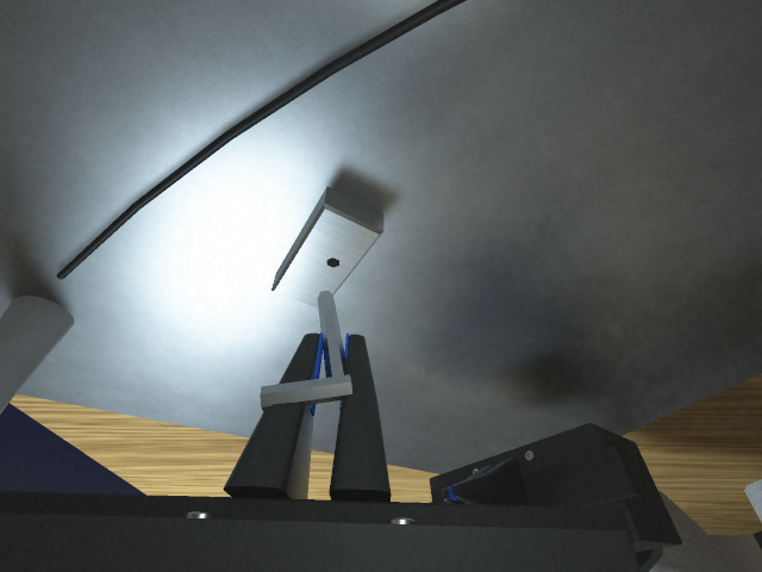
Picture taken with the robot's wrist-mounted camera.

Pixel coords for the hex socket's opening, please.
(333, 262)
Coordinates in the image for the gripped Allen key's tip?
(325, 296)
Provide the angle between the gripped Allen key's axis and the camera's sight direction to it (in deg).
25.5
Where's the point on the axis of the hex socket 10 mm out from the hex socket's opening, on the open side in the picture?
(330, 279)
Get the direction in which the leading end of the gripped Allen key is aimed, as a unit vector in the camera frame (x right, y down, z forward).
[-0.19, -0.38, 0.90]
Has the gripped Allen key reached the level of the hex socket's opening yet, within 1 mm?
no
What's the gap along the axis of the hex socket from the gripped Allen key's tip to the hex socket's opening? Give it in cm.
3.06 cm
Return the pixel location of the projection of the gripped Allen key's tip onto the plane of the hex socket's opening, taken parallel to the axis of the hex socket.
(334, 238)
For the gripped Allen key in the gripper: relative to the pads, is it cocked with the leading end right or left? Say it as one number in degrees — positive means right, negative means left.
-11.6
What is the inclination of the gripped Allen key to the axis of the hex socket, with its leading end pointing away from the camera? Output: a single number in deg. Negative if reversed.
25.0
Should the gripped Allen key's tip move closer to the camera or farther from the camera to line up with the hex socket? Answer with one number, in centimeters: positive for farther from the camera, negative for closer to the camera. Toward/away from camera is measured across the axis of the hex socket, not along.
1.33
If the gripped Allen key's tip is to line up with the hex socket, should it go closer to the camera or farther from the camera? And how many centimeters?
1.33 cm farther
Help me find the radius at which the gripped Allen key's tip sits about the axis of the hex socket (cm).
1.33
